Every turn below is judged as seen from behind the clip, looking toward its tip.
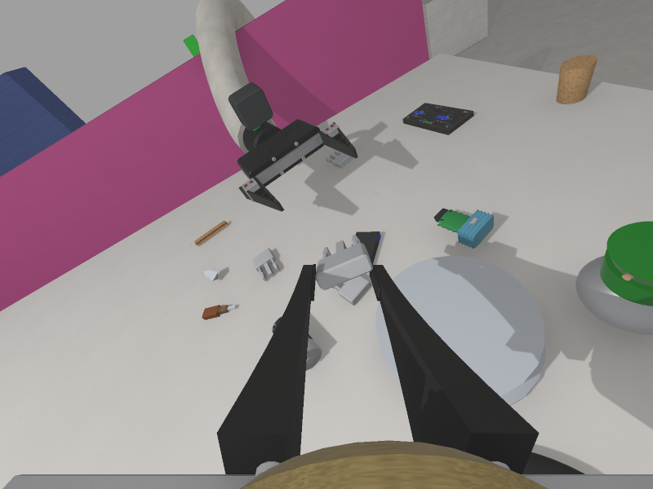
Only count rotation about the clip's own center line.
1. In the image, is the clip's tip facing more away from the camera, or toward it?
Away

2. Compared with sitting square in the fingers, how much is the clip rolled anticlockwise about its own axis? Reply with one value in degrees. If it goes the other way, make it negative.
25
